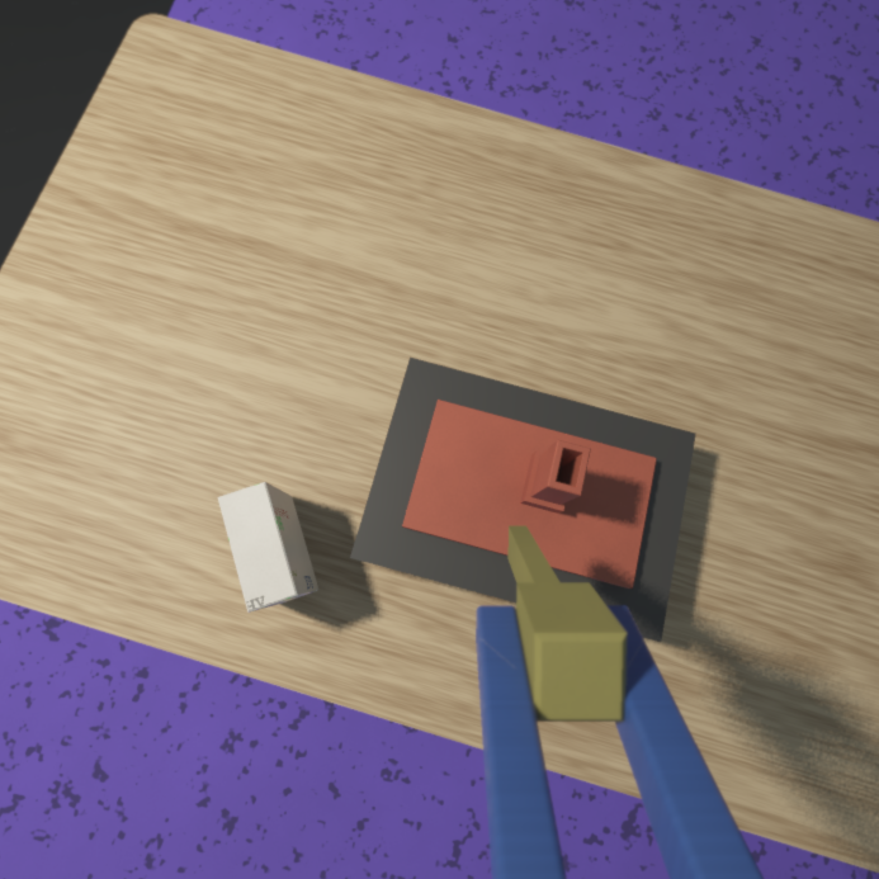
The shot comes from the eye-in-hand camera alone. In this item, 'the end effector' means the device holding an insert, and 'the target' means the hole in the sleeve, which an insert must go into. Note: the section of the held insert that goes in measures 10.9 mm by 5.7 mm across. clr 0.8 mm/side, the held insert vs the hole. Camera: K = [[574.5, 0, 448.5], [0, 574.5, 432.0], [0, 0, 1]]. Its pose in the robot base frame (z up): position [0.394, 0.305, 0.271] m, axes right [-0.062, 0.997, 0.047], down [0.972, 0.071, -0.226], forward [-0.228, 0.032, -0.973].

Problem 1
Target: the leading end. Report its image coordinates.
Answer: [517, 542]
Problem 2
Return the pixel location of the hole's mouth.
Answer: [569, 467]
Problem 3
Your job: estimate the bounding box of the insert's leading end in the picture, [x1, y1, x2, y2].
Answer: [508, 525, 526, 559]
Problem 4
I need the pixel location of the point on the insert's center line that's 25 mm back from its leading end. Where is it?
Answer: [527, 565]
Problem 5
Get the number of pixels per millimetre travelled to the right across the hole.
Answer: 2.9
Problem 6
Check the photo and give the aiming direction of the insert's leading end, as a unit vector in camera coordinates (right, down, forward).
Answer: [0.00, -0.06, 1.00]
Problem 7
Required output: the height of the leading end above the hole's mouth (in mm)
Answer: 8.2
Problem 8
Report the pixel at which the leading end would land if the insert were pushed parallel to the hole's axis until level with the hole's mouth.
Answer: [513, 543]
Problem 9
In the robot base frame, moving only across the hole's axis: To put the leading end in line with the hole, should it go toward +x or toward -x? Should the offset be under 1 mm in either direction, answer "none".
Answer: -x
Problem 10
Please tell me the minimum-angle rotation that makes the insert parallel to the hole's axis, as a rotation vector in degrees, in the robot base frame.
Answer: [-2, -17, 0]
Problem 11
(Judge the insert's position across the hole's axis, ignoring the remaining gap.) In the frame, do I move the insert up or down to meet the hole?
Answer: up
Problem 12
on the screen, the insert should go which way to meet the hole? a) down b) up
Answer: b
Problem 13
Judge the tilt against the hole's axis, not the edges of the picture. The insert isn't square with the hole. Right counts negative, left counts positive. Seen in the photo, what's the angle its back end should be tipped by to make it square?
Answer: -3°
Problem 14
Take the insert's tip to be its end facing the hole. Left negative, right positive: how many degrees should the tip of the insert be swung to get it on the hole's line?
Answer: -3°
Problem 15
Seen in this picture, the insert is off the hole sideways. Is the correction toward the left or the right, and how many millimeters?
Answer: Toward the right, 20.3 mm
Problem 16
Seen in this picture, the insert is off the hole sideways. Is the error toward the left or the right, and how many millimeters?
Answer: Toward the left, 20.3 mm
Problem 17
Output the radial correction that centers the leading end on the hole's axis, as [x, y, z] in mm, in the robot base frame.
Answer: [-27.2, 18.7, 0.0]
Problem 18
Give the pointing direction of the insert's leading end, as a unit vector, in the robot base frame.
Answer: [-0.29, 0.03, -0.96]
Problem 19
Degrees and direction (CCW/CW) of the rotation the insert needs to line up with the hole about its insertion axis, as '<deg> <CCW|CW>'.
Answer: 15 CW
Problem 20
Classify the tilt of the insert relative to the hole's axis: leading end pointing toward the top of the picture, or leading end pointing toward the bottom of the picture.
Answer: Up
